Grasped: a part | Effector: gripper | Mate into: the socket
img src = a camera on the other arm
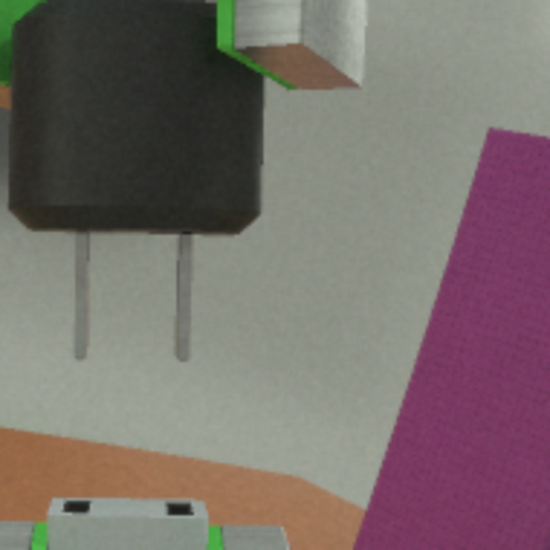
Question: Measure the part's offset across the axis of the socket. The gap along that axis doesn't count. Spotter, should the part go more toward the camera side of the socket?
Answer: Yes

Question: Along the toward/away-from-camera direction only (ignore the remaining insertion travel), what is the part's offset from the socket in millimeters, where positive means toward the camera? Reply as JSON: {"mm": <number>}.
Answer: {"mm": -5.6}

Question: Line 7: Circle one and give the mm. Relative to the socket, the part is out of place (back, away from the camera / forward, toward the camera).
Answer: Back, away from the camera, 5.6 mm
